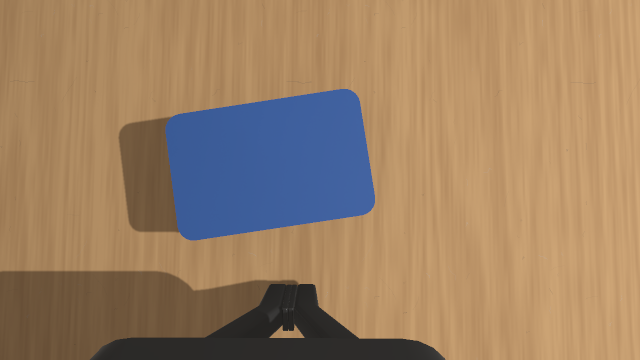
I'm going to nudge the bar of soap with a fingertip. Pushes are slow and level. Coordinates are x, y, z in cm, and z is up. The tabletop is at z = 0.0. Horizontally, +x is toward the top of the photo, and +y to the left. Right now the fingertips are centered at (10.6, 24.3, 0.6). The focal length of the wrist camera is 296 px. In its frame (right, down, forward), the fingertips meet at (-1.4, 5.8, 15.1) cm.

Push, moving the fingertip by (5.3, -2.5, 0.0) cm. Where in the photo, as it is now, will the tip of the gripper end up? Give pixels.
(341, 189)

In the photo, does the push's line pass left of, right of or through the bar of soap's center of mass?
Right of it

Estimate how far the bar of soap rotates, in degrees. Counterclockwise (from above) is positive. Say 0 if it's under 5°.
21
